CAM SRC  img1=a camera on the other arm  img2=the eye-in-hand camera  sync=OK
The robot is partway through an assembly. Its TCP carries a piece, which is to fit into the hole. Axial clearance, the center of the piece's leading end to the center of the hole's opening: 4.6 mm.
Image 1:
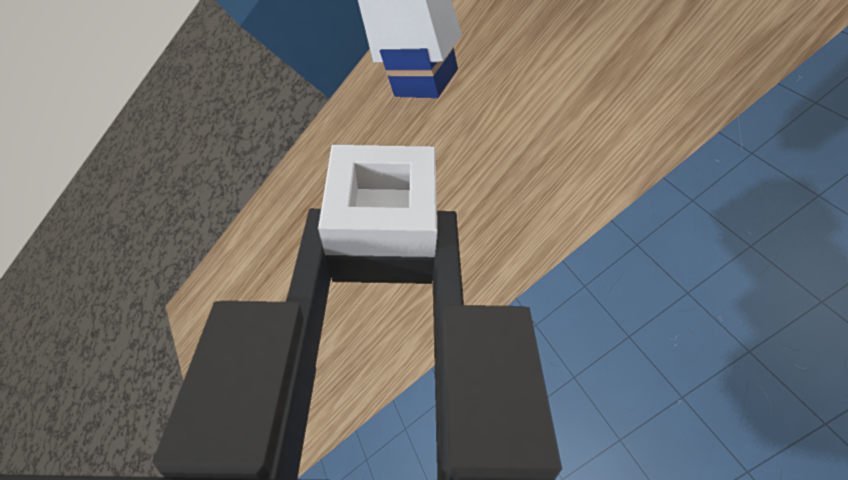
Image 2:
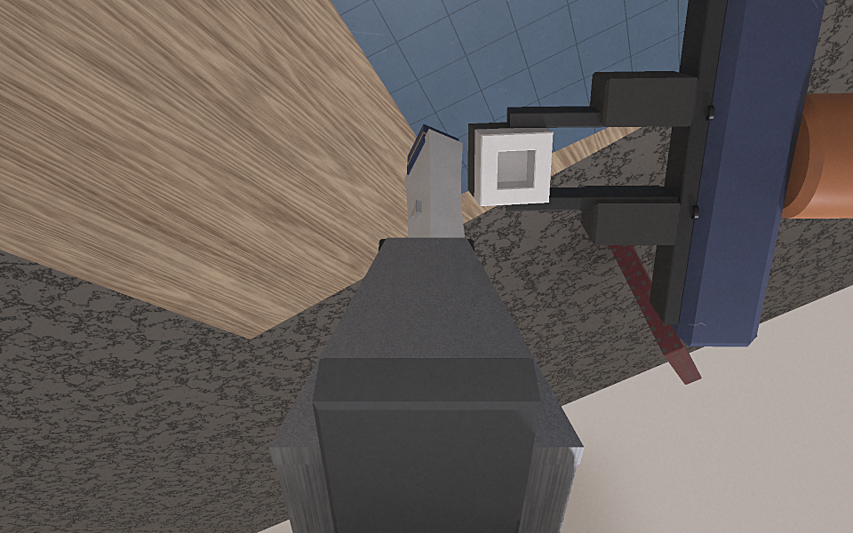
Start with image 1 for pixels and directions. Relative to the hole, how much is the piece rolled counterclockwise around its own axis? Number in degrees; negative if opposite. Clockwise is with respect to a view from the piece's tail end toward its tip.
-24.6
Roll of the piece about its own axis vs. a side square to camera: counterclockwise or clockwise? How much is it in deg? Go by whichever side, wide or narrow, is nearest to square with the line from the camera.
Clockwise, 32.8 degrees
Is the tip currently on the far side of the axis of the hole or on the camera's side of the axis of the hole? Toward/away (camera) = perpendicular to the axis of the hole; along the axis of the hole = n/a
Far side
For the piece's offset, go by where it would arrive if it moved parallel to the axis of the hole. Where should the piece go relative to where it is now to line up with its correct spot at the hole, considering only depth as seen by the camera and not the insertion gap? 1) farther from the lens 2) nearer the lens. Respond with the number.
2
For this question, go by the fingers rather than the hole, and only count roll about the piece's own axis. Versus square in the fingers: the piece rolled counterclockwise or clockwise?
Clockwise
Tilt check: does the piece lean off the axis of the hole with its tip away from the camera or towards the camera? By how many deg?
Towards, 7.9 degrees
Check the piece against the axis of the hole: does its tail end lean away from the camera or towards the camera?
Away
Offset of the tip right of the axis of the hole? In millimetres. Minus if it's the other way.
11
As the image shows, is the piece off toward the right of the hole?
Yes
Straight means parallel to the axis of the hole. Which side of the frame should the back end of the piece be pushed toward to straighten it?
Right
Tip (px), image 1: (426, 84)
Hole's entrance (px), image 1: (380, 183)
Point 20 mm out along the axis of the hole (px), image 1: (376, 110)
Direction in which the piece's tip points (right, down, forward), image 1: [0.26, 0.66, 0.71]
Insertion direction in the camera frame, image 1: [-0.01, 0.58, 0.82]
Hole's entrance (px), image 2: (516, 169)
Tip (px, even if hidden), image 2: (432, 146)
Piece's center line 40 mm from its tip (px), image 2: (434, 216)
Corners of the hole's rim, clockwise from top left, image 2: (498, 151), (535, 150), (533, 187), (497, 189)
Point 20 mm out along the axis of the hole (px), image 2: (533, 185)
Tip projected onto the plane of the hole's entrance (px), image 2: (431, 143)
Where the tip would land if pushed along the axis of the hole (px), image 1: (426, 99)
